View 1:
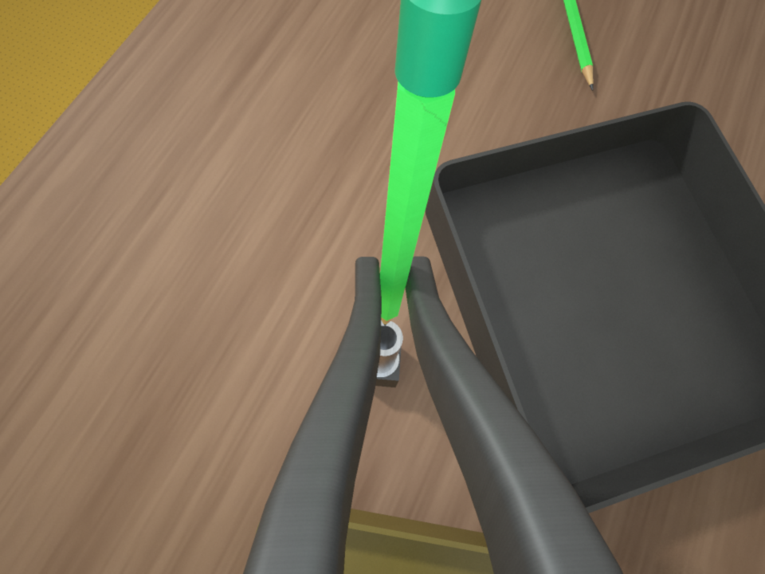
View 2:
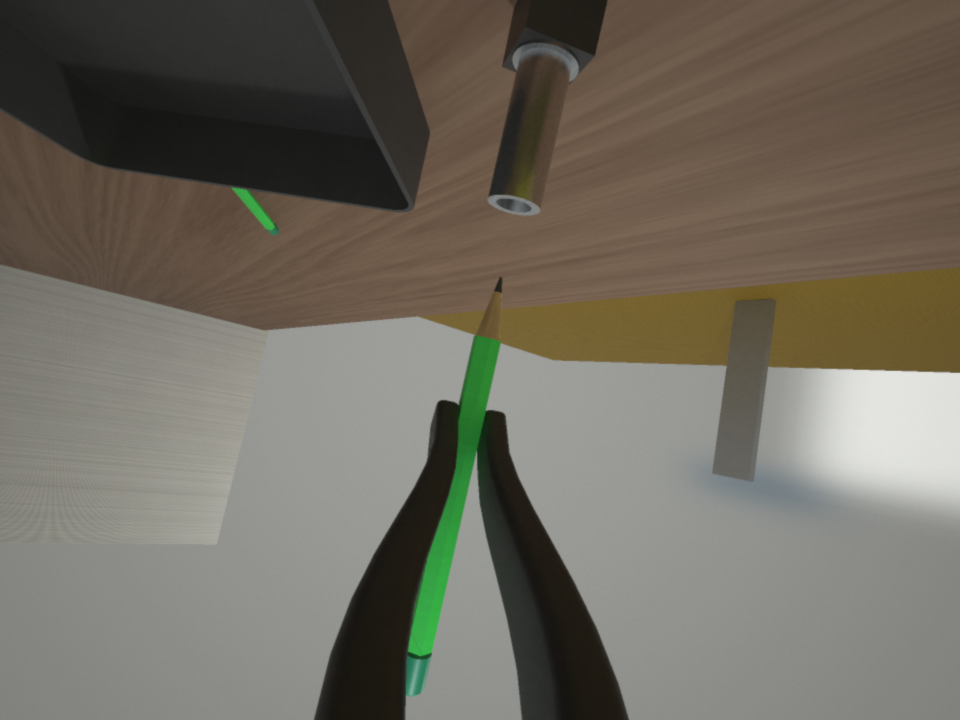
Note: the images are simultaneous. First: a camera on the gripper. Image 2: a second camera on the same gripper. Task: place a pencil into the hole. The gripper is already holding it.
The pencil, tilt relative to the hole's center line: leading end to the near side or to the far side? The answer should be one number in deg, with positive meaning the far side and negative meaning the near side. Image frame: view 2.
0
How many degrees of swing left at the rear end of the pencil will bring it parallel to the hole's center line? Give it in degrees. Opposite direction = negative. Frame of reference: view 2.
0
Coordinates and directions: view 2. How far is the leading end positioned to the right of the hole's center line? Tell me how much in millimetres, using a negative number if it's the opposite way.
+1.0
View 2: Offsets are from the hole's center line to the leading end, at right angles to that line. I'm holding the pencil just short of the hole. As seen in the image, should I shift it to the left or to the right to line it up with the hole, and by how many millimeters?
To the left, 1.0 mm
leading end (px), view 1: (384, 324)
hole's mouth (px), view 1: (384, 337)
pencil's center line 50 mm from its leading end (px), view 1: (394, 270)
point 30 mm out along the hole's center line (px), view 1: (388, 316)
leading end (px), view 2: (501, 277)
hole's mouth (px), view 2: (513, 205)
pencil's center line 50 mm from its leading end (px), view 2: (463, 445)
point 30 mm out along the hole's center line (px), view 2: (491, 305)
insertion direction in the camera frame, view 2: [0.22, -0.98, 0.01]
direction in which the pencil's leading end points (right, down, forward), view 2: [0.22, -0.98, 0.01]
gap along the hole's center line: 21.4 mm
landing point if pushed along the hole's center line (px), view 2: (517, 205)
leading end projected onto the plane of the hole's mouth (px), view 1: (382, 338)
